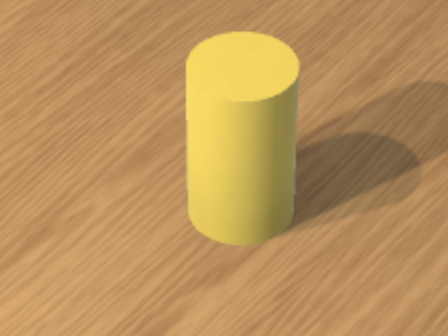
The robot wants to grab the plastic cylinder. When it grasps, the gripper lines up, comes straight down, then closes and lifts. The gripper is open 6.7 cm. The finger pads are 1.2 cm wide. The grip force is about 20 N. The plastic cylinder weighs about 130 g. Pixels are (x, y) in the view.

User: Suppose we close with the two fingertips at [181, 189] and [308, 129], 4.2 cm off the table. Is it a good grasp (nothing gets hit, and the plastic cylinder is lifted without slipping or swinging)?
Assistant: Yes.
